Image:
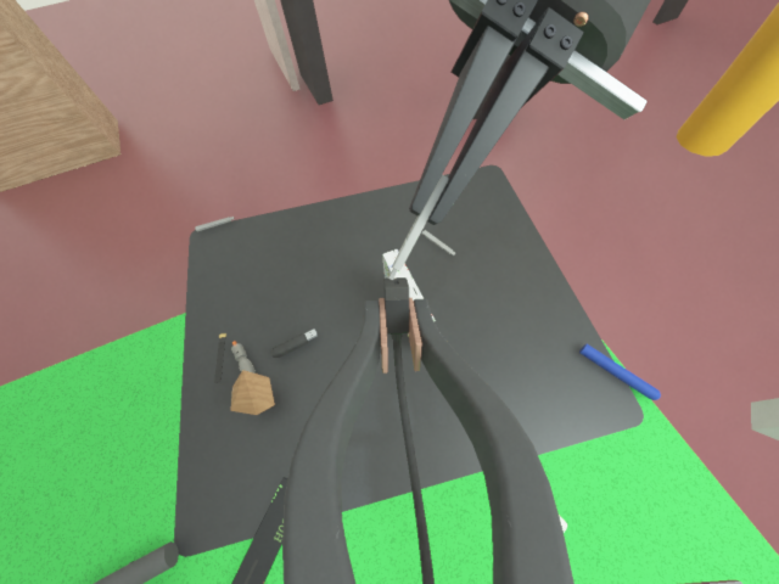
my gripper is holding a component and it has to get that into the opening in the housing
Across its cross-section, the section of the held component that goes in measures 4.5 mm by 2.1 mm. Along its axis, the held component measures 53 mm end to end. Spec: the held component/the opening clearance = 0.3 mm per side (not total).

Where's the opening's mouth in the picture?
(396, 282)
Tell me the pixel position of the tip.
(390, 279)
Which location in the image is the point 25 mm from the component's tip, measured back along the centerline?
(415, 231)
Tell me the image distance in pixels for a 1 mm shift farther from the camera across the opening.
0.7
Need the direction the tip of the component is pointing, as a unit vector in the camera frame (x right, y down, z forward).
[-0.47, 0.88, 0.02]
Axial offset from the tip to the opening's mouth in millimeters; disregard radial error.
1 mm
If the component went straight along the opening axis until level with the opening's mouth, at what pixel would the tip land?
(390, 281)
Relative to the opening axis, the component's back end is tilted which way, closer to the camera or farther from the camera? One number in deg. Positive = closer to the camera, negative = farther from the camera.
-21
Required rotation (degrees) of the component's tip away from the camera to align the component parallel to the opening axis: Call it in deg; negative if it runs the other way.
21
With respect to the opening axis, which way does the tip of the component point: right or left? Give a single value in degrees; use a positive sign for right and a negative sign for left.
-29
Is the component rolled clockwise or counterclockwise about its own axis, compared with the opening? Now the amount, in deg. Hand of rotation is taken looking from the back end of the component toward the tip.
Hard to tell from this view: probably between 11° clockwise and 48° counterclockwise. A closer look or another angle would help.
